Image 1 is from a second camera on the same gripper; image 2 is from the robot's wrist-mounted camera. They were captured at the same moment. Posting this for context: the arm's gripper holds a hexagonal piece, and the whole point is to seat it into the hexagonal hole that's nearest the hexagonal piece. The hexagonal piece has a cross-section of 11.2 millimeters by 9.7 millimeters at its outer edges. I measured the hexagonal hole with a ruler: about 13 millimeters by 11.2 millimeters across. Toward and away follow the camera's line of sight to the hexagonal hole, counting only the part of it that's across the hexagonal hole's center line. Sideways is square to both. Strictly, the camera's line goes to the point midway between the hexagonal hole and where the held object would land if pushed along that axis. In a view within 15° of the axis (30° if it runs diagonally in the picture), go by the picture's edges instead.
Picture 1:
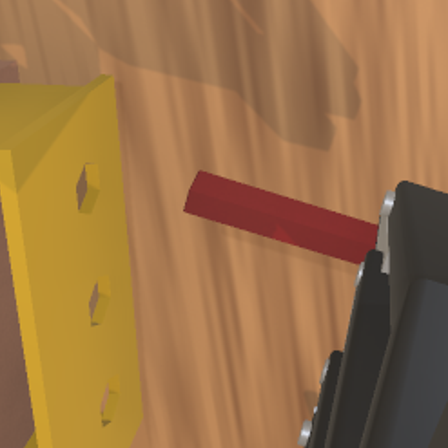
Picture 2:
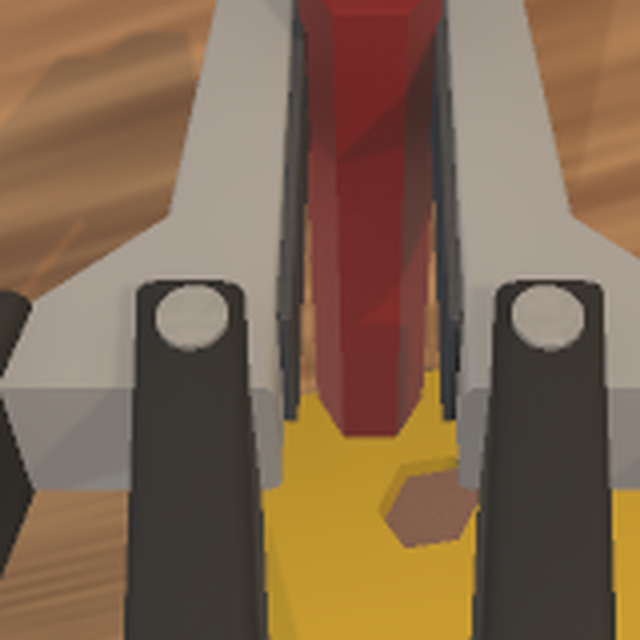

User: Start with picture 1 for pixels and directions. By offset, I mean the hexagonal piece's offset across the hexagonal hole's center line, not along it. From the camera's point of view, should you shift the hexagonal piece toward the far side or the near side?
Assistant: The far side
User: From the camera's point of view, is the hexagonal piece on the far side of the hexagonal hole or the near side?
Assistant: The near side
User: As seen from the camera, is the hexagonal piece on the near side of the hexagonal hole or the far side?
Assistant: near
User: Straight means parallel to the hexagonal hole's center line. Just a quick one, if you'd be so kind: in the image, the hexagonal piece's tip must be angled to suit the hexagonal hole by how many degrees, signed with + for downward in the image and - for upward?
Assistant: +15°
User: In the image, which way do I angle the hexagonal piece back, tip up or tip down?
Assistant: Tip down
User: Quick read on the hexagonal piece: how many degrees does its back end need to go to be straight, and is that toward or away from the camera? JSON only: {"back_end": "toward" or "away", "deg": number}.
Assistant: {"back_end": "toward", "deg": 4}
